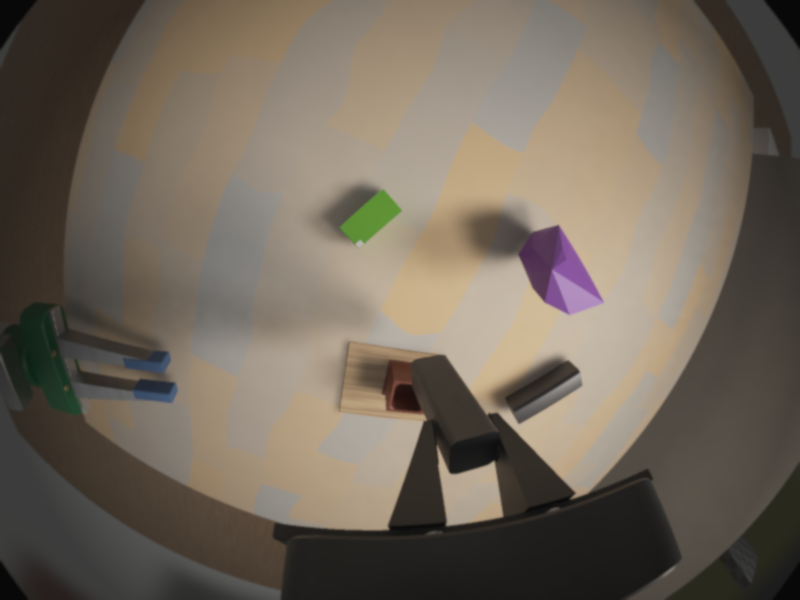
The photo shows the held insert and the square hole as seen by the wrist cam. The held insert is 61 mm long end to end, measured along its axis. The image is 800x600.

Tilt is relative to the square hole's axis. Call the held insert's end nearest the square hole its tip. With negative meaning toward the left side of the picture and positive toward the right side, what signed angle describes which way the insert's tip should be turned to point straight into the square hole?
+6°
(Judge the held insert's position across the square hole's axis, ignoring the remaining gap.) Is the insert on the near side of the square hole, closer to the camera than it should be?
Yes
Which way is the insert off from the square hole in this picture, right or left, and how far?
Right, 15.1 mm
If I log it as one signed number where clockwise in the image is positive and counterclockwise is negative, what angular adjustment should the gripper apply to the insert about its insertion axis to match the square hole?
16°
